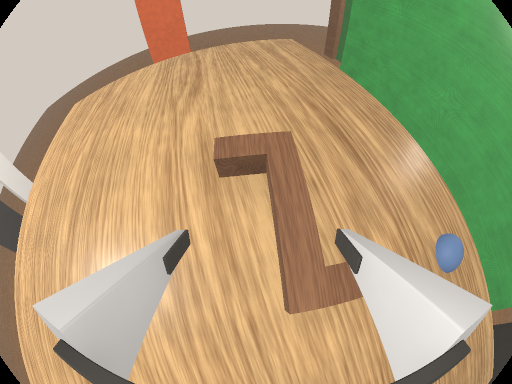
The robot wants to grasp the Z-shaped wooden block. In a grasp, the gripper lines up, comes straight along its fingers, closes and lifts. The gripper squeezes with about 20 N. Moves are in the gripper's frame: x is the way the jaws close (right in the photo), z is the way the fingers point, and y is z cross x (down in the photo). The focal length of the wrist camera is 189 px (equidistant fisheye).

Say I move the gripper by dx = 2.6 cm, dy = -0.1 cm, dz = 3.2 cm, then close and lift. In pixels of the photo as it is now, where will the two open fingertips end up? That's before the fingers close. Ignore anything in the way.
(234, 217) and (350, 215)

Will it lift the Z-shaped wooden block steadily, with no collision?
Yes.
